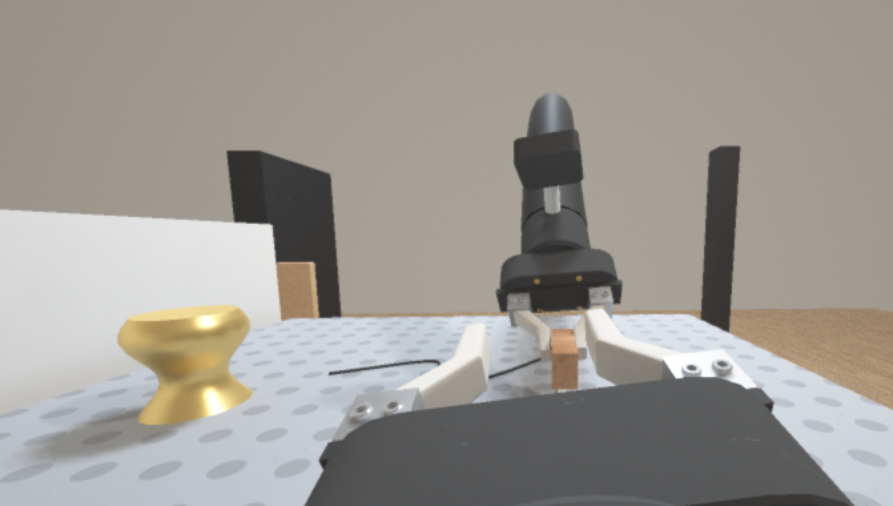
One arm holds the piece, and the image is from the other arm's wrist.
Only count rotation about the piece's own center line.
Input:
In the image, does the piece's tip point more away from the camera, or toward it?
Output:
Toward
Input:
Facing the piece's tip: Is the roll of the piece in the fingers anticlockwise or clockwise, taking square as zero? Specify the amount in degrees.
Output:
4° clockwise
